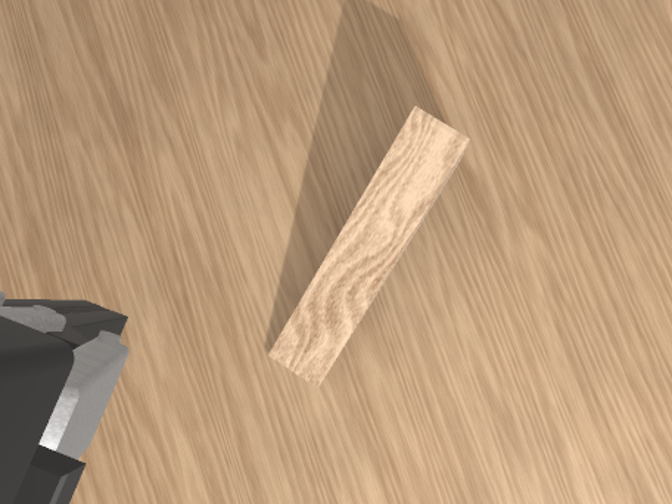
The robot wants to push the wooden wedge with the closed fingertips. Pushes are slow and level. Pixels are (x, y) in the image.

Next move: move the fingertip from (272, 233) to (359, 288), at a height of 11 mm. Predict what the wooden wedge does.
It slides, and turns counterclockwise by about 25° (seen from above).
